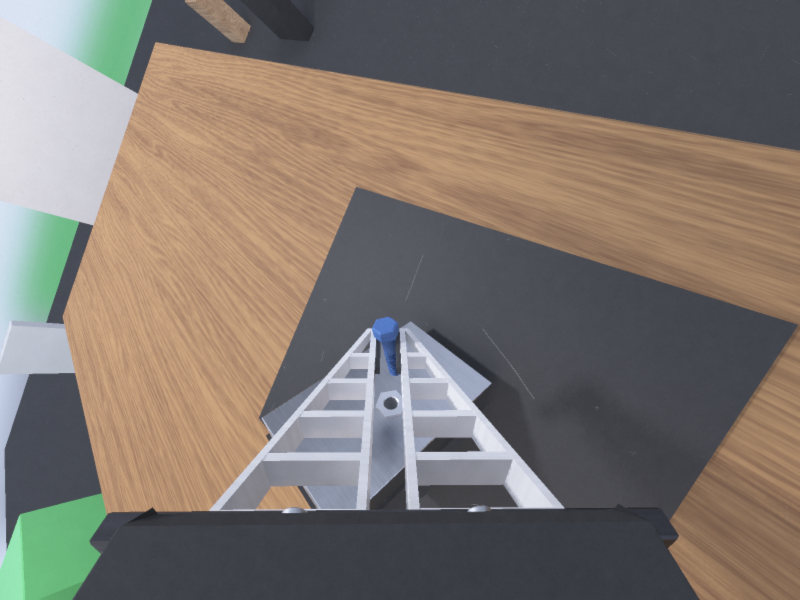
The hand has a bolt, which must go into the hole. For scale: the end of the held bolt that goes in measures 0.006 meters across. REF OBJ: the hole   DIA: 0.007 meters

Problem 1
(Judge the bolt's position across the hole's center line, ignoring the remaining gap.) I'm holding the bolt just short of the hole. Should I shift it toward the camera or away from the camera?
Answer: I should shift it toward the camera.
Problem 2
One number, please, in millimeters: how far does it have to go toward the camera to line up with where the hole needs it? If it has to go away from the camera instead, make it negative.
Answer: +1 mm
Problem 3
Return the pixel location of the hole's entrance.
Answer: [390, 402]
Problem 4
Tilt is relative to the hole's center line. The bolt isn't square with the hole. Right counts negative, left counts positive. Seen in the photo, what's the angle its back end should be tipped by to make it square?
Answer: -10°
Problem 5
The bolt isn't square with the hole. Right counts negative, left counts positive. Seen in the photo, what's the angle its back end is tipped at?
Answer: 10°
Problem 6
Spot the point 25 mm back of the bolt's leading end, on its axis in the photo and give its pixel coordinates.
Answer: [386, 332]
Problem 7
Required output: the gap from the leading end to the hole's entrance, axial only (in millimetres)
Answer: 24 mm
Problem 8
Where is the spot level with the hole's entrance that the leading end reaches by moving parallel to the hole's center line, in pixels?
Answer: [394, 400]
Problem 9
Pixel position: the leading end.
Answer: [395, 371]
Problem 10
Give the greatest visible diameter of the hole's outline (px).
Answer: 14 px
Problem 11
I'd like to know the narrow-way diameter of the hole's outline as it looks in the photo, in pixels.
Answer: 12 px
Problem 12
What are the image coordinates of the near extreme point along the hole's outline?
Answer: [390, 409]
